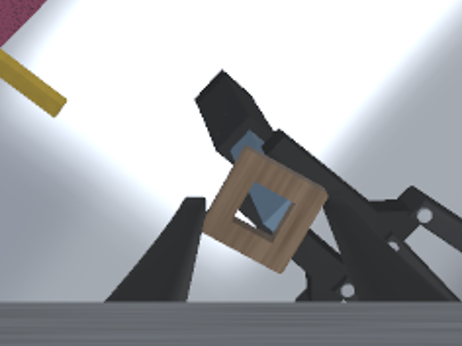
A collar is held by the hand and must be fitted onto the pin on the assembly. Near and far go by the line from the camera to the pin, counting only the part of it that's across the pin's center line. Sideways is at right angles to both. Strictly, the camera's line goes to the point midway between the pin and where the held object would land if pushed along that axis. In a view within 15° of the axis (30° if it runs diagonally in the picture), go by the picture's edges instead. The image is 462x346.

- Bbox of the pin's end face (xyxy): [263, 198, 313, 243]
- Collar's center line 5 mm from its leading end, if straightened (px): x=267, y=215
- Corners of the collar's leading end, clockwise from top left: x=245, y=143, x=326, y=188, x=280, y=266, x=200, y=223
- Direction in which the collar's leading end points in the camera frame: [0.00, -0.20, 0.98]
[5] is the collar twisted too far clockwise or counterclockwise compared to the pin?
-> counterclockwise
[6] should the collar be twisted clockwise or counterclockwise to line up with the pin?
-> clockwise
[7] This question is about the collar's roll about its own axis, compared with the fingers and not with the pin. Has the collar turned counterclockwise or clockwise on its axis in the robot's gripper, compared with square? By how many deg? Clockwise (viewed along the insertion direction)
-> Clockwise, 29 degrees
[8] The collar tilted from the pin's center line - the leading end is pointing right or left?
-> Right
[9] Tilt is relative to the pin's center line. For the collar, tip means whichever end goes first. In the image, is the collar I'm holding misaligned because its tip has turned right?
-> Yes
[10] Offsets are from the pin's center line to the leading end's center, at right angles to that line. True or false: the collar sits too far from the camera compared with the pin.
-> False
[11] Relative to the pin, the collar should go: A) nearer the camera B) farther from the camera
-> B
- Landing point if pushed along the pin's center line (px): x=244, y=167
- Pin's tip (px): x=288, y=221
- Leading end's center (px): x=263, y=206
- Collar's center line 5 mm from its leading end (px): x=263, y=211
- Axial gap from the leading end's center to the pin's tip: 23.4 mm
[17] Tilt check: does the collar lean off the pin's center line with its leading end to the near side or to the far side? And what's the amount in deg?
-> Far side, 16 degrees
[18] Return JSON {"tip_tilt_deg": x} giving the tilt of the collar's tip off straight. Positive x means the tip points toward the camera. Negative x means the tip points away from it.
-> {"tip_tilt_deg": -16}
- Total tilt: 16 degrees
